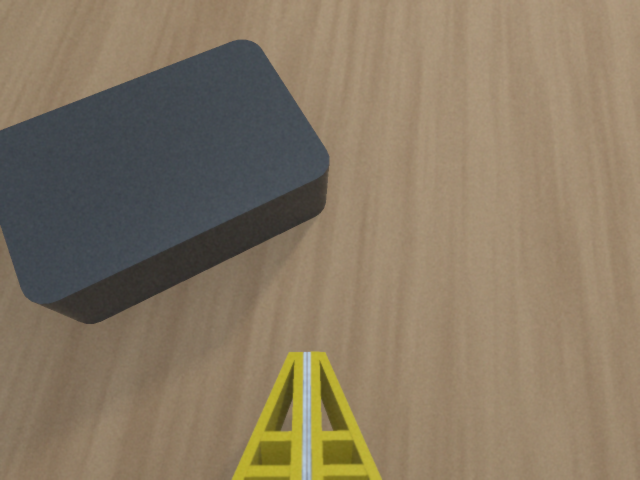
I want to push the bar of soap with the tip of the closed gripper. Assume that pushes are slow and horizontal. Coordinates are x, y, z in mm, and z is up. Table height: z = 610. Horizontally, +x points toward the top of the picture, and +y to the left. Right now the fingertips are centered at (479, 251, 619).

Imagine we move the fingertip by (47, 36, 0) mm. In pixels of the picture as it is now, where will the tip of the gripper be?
(189, 208)

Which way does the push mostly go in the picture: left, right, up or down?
up

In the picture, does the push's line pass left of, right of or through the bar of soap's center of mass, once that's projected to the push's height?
Through it

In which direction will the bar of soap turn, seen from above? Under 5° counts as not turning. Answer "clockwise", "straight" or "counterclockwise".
straight

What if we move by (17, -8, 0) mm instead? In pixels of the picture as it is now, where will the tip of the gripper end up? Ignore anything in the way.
(336, 307)
